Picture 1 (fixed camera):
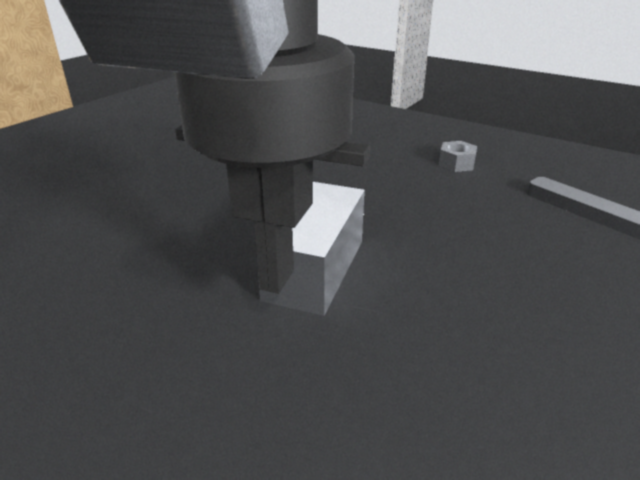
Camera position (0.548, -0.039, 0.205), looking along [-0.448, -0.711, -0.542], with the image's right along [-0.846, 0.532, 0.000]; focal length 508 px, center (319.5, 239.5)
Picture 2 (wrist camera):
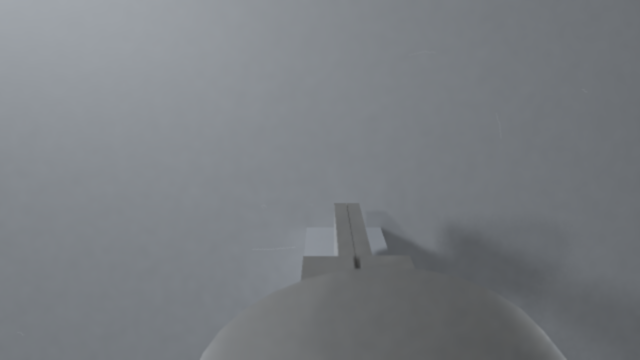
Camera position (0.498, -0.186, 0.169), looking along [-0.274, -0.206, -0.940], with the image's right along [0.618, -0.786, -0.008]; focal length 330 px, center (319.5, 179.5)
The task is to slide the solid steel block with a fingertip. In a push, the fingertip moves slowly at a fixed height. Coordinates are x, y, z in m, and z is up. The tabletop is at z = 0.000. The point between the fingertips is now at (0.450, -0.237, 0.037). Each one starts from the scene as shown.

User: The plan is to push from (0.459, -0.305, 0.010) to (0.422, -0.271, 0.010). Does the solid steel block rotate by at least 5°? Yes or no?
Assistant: Yes

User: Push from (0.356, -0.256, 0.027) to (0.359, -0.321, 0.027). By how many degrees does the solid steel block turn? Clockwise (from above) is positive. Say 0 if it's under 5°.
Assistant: -28

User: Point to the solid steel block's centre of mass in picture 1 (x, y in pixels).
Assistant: (315, 242)

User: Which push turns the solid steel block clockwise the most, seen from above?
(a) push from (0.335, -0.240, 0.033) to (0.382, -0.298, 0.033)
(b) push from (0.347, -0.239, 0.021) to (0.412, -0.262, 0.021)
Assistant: (b)

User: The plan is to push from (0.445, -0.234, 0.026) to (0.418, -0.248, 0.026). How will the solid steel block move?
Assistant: It slides, and turns counterclockwise by about 5° (seen from above).
